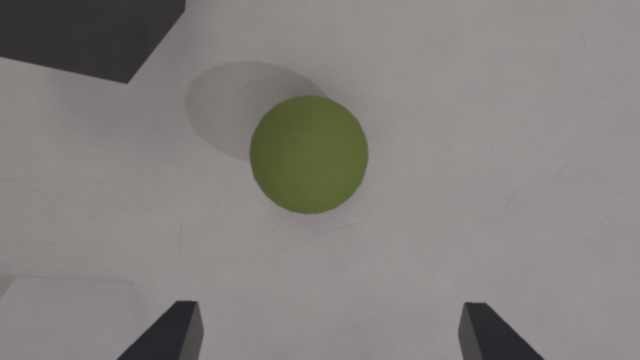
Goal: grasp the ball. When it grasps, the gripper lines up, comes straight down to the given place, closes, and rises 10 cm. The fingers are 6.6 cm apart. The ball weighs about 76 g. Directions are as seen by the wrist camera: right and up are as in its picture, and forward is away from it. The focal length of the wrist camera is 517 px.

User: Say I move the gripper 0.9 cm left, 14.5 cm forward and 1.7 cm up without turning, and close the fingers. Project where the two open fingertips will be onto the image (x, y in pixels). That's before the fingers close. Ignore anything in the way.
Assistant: (246, 212) and (370, 212)

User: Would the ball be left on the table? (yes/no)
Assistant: yes
